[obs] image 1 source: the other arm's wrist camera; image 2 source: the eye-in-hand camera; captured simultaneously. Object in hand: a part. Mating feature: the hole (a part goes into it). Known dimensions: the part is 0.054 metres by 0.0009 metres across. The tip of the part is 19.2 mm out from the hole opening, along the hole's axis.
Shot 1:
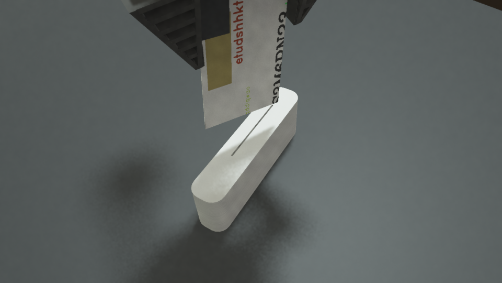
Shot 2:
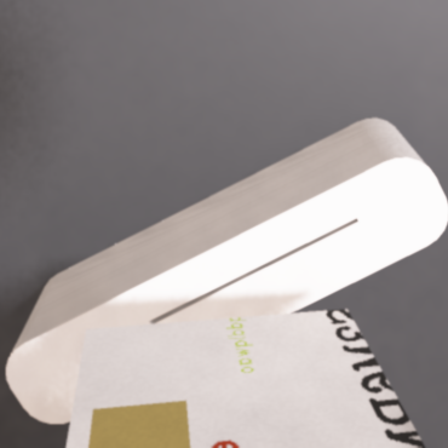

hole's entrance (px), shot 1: (253, 129)
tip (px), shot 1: (243, 114)
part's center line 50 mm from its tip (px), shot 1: (243, 46)
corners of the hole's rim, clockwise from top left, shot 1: (271, 105), (272, 106), (233, 155), (231, 154)
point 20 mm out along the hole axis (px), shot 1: (252, 108)
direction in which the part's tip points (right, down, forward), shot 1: [-0.02, 0.72, 0.70]
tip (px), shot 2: (219, 320)
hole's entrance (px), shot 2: (253, 271)
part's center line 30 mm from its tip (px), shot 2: (236, 404)
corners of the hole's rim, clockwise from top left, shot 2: (153, 319), (352, 219), (355, 223), (155, 323)
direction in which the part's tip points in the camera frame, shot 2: [-0.15, -0.16, 0.97]
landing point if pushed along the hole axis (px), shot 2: (220, 277)
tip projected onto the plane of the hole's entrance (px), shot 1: (244, 134)
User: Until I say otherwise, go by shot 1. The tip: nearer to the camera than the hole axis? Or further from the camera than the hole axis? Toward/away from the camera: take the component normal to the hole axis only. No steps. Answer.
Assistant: nearer
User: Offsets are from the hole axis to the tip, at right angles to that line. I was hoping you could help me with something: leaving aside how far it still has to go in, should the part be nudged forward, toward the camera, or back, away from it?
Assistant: back
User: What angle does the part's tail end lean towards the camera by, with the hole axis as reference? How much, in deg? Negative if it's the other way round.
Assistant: -4.9
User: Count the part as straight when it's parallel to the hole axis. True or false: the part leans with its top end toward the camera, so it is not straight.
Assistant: False
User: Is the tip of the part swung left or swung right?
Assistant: It's swung left.
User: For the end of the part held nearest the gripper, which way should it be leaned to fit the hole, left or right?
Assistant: left
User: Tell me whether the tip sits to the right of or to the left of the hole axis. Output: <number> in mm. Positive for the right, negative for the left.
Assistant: -6.1
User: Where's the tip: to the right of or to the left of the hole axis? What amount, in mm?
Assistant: left, 6.1 mm
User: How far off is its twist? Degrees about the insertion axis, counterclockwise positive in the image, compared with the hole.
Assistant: -27.1
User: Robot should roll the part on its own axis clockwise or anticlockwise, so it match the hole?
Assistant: anticlockwise
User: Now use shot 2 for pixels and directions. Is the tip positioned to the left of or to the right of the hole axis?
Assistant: left
